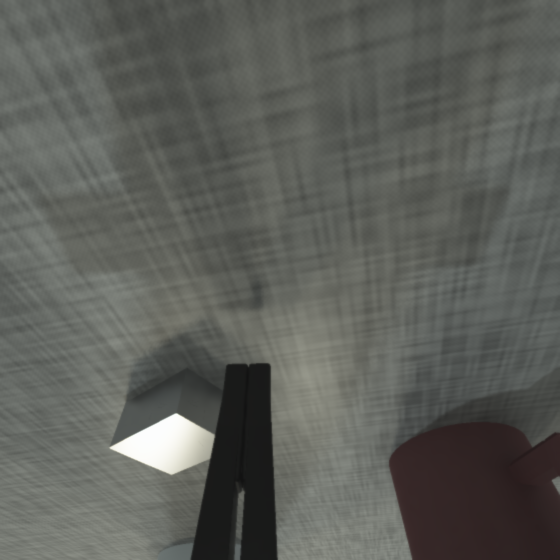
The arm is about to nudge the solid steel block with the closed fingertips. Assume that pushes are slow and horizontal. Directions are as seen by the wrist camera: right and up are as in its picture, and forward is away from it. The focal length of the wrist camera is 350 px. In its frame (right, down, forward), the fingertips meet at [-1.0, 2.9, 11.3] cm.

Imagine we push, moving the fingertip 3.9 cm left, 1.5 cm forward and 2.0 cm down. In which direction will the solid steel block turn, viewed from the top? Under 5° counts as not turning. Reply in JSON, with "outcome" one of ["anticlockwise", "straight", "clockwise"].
{"outcome": "anticlockwise"}

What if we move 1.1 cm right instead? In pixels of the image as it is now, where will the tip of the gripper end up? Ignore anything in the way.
[284, 370]
